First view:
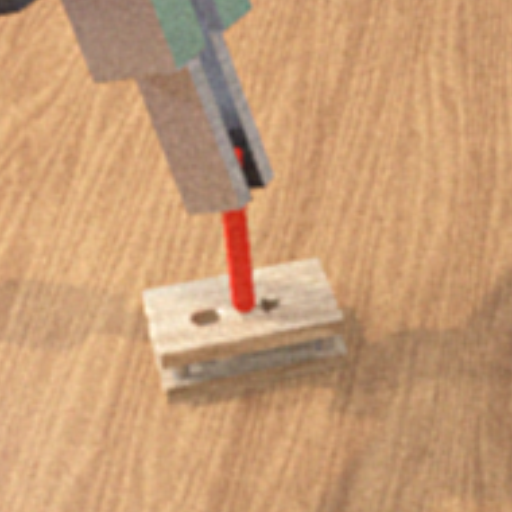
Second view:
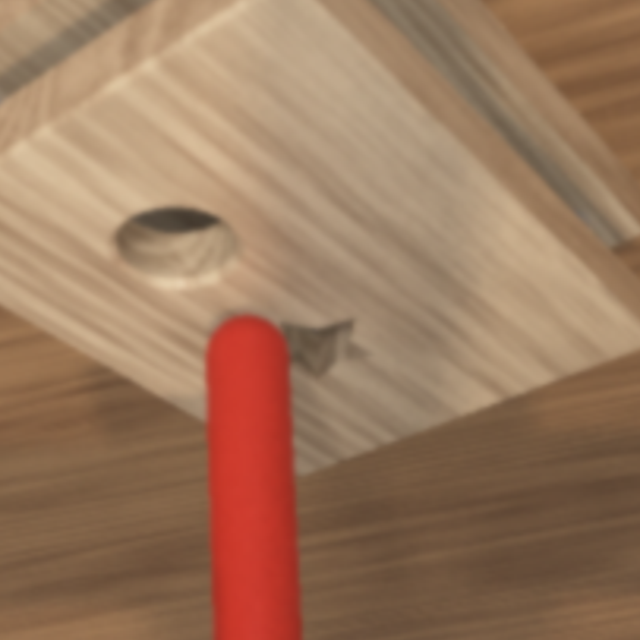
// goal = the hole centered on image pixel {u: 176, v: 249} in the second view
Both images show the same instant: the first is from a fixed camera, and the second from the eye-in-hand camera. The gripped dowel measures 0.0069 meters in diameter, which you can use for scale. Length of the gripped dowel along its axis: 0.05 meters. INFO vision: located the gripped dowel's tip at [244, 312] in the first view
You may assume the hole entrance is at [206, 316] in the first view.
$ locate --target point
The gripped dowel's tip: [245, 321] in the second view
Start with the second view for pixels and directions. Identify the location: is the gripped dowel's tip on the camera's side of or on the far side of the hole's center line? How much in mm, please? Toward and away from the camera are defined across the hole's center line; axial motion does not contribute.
Far side, 9.4 mm
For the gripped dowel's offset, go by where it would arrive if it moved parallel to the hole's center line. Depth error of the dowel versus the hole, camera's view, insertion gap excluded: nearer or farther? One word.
farther
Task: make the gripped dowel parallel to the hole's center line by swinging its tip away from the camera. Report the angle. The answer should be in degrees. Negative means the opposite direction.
1.8
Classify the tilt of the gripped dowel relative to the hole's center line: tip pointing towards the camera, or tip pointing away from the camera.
Towards
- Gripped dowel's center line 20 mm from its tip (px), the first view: [238, 249]
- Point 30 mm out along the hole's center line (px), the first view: [191, 223]
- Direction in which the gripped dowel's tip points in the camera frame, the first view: [0.04, 0.87, 0.48]
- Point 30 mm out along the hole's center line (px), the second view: [175, 616]
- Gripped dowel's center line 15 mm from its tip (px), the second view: [252, 488]
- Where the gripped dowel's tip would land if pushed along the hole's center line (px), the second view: [245, 319]
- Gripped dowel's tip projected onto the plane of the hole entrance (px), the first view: [244, 312]
